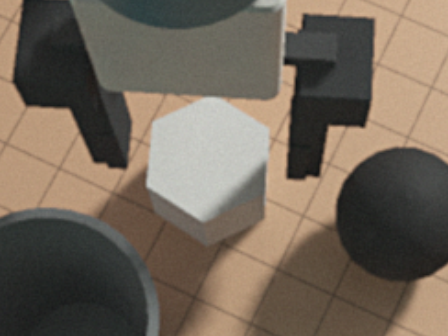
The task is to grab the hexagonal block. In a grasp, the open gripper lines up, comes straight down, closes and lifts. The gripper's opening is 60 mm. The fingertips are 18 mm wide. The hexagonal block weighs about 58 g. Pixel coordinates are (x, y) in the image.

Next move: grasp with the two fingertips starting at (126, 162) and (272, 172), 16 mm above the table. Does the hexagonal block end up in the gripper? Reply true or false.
true
